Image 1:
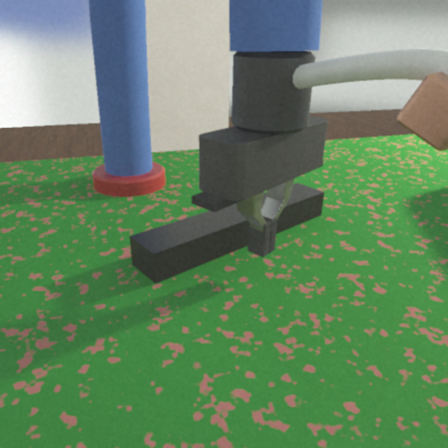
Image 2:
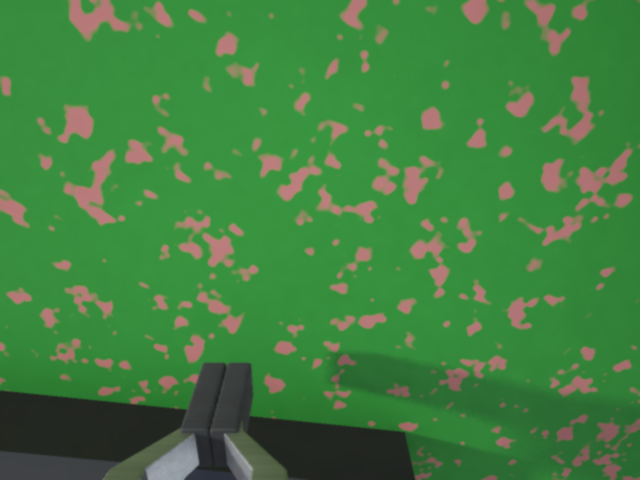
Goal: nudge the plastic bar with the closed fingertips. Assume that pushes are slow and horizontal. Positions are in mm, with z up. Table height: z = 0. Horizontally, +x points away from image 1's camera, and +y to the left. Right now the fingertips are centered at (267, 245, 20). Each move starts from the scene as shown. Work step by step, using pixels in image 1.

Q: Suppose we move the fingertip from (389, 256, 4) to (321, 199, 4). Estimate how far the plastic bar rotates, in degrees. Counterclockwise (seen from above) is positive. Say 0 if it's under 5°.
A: Center of mass: (239, 224)
Path: (240, 208) to (304, 238)
Looking along the push, its line passes 42 mm left of the center of mass.
Pushing on the left turns it clockwise.
Answer: -35

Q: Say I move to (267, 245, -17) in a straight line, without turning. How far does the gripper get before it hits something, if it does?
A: Path of the gripper's tip: (261, 250) to (258, 288)
Height above the table: 20 mm to -17 mm
After 21 mm, a finger hits the table at (272, 271).
Answer: About 21 mm

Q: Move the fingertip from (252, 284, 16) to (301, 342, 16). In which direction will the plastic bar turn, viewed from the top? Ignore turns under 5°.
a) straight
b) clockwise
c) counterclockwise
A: Center of mass: (239, 224)
Path: (212, 264) to (148, 234)
Looking along the push, its line passes 75 mm left of the center of mass.
Pushing on the left turns it clockwise.
Answer: b
